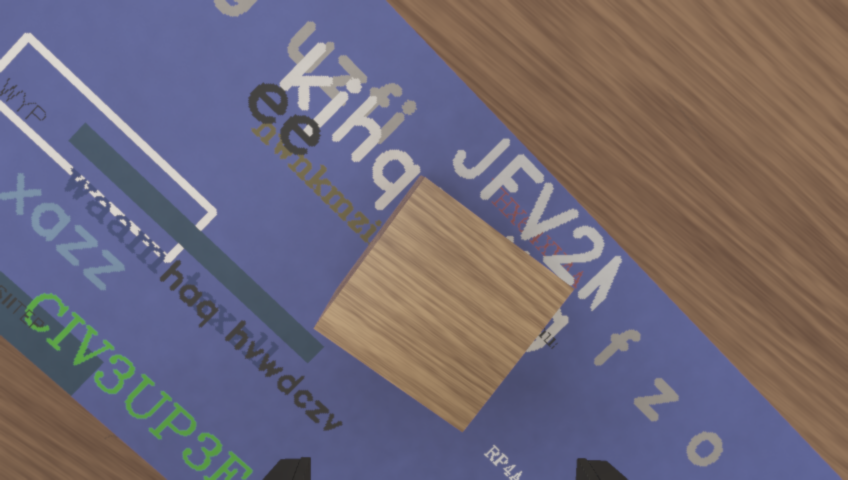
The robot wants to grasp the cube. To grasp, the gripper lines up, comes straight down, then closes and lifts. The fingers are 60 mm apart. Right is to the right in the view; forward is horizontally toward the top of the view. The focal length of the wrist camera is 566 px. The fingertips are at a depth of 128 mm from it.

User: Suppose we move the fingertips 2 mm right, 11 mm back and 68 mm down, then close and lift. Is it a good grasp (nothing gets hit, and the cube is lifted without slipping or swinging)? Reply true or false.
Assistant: false
